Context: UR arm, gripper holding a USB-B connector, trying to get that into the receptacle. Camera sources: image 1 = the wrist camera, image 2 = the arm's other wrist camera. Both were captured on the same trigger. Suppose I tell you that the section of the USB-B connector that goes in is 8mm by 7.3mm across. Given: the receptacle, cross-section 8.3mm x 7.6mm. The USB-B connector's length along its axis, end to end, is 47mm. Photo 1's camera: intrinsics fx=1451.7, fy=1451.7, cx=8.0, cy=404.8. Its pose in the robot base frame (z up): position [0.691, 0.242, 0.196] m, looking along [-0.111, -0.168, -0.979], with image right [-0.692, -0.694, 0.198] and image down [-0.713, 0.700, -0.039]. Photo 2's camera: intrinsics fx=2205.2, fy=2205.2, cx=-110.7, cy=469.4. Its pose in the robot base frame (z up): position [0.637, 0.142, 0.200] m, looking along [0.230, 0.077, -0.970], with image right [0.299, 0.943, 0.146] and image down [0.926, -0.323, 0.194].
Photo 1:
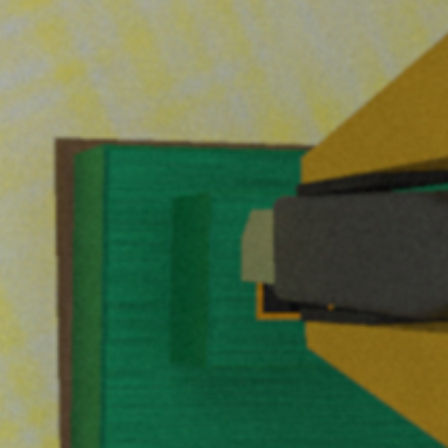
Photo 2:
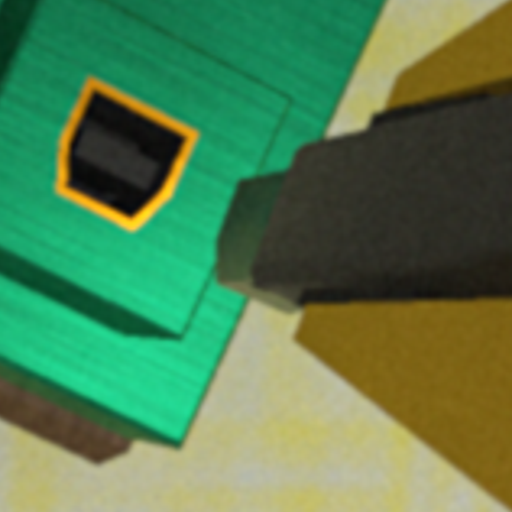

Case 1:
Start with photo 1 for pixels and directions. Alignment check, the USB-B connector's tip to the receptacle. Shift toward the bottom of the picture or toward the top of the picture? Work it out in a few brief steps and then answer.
Tip at (276, 243), receptacle at (295, 280)
Gap along the axis ≈ 15.2 mm
Pushed straight in, it lands at (227, 247)
Its miss has a component of 36.0 px toward the top of the picture
Scale that way ≈ 8.58 px/mm
Offset = 36.0 / 8.58 = 4.2 mm
Answer: down
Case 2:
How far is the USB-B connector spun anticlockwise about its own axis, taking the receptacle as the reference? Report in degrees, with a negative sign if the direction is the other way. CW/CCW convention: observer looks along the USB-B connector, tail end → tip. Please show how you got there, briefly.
Across its tip, its midline runs from (276, 209) to (277, 278)
Matched to the receptacle, that would run from (278, 209) to (275, 278)
So it's rolled about 3° anticlockwise
Answer: 3
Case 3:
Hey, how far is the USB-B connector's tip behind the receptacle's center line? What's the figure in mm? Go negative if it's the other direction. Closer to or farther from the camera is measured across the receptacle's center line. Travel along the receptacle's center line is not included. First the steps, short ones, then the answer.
Photo 1: tip at (276, 243), receptacle at (295, 280)
Photo 2: tip at (268, 250), receptacle at (119, 158)
Let g be the gap along the axis, d the offset away from photo 1's camera, and s the offset downward in photo 1
s ≈ -4.2 mm
In photo 1 it looks -2.0 mm out along the axis: 0.38 g + 0.92 d + 0.03 s = -2.0
In photo 2 it looks 9.1 mm out along the axis: 0.3 g - 0.8 d + 0.52 s = 9.1
Solving: g = 15.3 mm, d = -8.4 mm
Answer: -8.4
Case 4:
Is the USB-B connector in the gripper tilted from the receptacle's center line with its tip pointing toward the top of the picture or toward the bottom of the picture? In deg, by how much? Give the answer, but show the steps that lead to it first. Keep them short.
Tip at (276, 243)
30 mm back along its center line: (406, 249)
If it were straight, that would be at (409, 234)
The difference has a component of 14.9 px toward the bottom of the picture
At about 11.69 px/mm, that's 14.9 / 11.69 = 1.3 mm
Its tail end leans asin(1.3 / 30) = 2° that way, so its tip points toward the top of the picture
Answer: 2 degrees up
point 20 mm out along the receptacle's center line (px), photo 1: (370, 280)
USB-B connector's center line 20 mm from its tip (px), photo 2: (396, 234)
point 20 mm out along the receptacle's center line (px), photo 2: (209, 141)
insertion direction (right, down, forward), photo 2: [-0.20, -0.08, 0.98]
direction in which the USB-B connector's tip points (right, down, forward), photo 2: [-0.22, -0.05, 0.97]
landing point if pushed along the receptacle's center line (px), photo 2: (195, 253)
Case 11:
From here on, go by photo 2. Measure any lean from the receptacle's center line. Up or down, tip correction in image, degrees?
Up 2°
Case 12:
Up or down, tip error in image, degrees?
Down 2°
